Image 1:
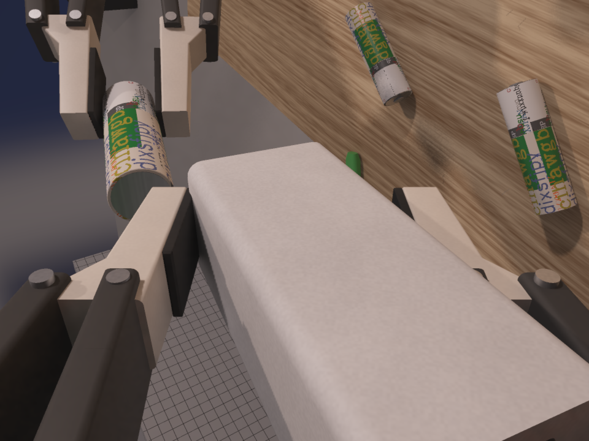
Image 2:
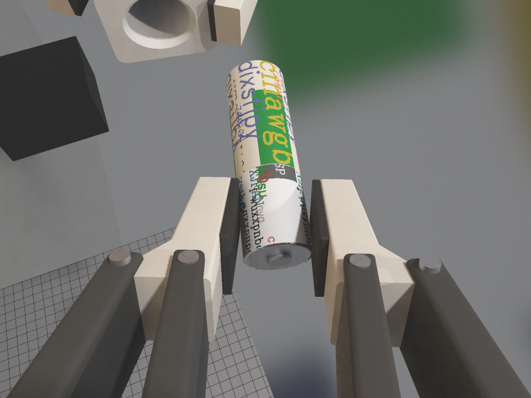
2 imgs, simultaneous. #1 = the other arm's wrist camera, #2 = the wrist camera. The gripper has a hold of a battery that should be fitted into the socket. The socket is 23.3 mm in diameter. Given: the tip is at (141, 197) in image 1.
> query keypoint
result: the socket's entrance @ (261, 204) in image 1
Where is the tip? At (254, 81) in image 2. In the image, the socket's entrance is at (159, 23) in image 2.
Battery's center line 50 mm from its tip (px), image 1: (131, 125)
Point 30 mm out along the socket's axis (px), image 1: (230, 164)
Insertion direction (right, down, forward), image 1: [0.40, 0.48, -0.78]
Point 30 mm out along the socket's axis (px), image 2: (170, 89)
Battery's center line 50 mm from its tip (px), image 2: (270, 199)
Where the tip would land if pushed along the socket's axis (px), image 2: (240, 22)
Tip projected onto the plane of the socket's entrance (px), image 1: (158, 242)

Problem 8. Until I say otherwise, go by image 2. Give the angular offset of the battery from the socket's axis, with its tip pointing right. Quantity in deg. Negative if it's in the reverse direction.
5

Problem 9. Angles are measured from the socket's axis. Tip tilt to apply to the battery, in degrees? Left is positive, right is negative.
+5°

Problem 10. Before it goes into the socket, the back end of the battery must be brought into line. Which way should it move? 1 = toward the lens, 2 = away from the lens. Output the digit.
2

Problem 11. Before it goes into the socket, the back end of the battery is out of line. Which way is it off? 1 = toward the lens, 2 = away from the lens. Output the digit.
1

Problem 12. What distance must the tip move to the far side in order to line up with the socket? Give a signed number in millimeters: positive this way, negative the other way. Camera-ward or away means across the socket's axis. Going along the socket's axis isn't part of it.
-6

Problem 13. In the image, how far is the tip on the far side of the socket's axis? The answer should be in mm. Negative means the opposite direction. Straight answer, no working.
6
